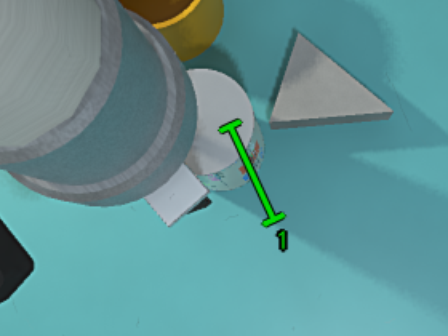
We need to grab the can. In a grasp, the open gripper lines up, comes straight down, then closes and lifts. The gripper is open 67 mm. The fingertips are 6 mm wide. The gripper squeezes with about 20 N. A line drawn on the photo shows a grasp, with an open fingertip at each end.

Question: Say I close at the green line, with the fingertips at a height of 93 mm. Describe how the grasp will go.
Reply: A finger hits the can on the way in.
